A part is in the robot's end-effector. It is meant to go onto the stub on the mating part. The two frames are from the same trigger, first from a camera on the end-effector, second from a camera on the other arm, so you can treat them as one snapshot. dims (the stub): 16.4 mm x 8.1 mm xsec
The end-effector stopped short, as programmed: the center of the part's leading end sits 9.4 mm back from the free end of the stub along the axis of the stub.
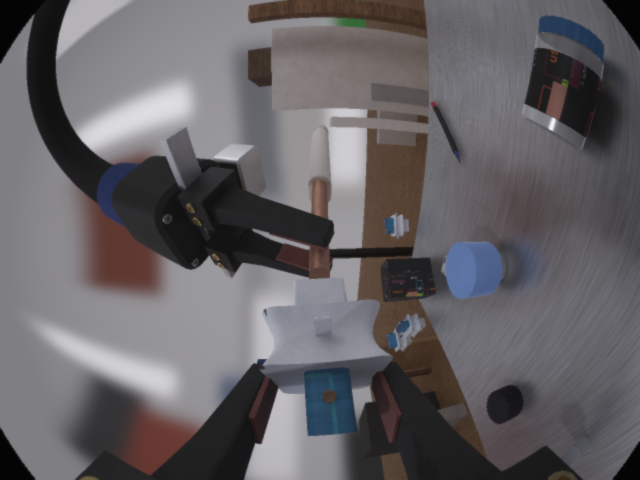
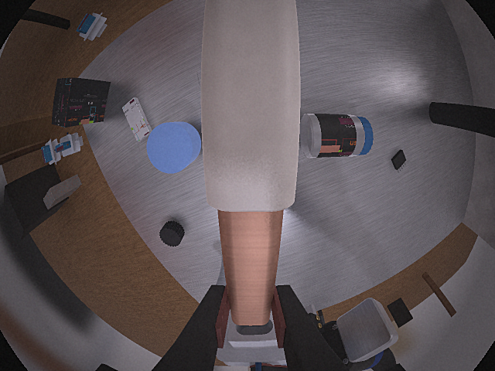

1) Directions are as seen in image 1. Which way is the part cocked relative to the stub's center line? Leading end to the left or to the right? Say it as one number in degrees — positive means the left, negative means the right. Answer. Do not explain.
+4

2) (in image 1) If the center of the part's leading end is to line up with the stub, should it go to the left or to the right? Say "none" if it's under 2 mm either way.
none

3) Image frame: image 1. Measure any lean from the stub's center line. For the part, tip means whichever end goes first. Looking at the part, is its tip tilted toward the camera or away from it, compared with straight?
away

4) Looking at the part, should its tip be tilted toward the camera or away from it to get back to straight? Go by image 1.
toward

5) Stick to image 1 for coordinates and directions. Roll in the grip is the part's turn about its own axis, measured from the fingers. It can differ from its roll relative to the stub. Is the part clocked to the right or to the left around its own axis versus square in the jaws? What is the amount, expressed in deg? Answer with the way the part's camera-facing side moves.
Left, 1°

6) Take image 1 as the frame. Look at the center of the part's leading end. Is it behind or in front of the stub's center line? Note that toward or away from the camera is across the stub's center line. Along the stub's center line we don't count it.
In front

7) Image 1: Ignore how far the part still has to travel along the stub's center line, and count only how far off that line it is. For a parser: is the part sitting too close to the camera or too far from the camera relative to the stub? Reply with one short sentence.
It is too close to the camera.
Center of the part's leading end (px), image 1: (319, 298)
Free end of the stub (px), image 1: (319, 279)
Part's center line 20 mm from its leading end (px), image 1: (323, 349)
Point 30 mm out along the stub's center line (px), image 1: (319, 354)
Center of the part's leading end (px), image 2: (254, 326)
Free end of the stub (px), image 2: (250, 317)
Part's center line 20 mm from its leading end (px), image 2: (257, 337)
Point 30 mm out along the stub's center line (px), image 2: (250, 340)
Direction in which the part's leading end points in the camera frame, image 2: [-0.10, -0.90, -0.42]
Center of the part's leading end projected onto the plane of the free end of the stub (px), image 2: (254, 317)
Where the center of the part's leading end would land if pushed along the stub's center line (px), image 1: (319, 277)

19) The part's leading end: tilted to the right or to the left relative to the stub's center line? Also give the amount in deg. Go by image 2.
Left, 6°
